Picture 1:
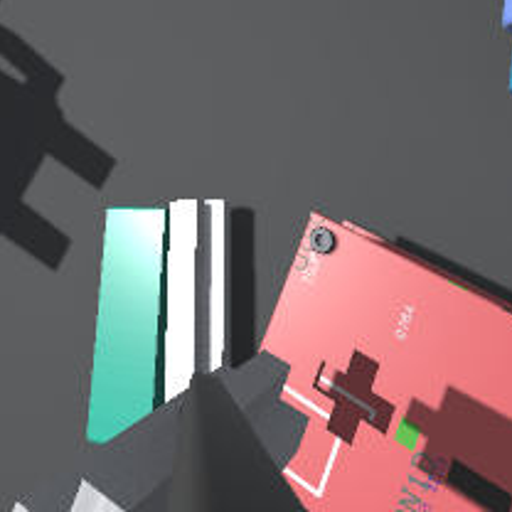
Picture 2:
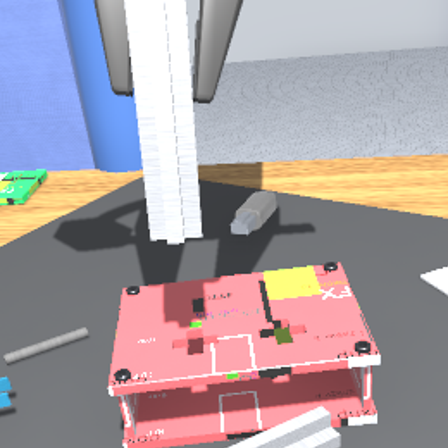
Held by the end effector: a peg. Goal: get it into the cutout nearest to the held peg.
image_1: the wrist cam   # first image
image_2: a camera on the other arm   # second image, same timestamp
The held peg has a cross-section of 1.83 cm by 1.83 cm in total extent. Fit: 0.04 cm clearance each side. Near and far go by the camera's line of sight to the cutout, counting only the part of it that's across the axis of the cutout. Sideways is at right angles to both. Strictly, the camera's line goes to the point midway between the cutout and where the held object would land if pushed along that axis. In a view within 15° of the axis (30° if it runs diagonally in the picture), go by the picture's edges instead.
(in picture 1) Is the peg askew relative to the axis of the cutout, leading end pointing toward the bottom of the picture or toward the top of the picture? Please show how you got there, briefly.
Leading end at [260, 404]
50 mm back along its center line: [158, 501]
If it were straight, that would be at [126, 445]
The difference has a component of 63.5 px toward the bottom of the picture
At about 8.97 px/mm, that's 63.5 / 8.97 = 7.1 mm
Its rear end leans asin(7.1 / 50) = 8° that way, so its leading end points toward the top of the picture
Final answer: up
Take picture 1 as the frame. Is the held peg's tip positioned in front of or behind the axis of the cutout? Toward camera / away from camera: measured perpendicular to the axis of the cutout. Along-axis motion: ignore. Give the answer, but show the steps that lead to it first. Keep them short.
Picture 1: leading end at [260, 404], cutout at [352, 396]
Picture 2: leading end at [176, 236], cutout at [195, 341]
Let g be the gap along the axis, d the offset away from picture 1's camera, and s the offset downward in picture 1
s ≈ -3.9 mm
In picture 1 it looks 17.2 mm out along the axis: 0.29 g + 0.96 d + 0.03 s = 17.2
In picture 2 it looks 38.1 mm out along the axis: 0.85 g - 0.39 d + 0.35 s = 38.1
Solving: g = 48.0 mm, d = 3.5 mm
Final answer: behind
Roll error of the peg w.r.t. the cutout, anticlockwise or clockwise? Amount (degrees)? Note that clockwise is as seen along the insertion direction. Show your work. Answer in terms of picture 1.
Across its leading end, its midline runs from [218, 378] to [304, 433]
Matched to the cutout, that would run from [218, 378] to [304, 433]
So it's rolled about 0°
Final answer: 0°
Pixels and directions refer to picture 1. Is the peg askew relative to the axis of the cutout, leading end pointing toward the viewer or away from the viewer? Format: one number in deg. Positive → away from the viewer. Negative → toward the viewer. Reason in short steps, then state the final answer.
If it were straight, the peg would be seen about 23° from end-on
It's seen about 21° from end-on
Its rear end leans 23 - 21 = 2° toward the viewer, so its leading end points away from the viewer
Final answer: 2
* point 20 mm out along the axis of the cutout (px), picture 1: [327, 405]
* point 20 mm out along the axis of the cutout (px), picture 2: [188, 298]
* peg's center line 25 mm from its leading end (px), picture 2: [170, 163]
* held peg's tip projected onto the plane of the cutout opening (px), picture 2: [194, 348]
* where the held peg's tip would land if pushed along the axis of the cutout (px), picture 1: [333, 382]
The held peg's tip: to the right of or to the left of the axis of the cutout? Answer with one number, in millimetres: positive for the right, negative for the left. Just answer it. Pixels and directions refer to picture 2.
-0.6
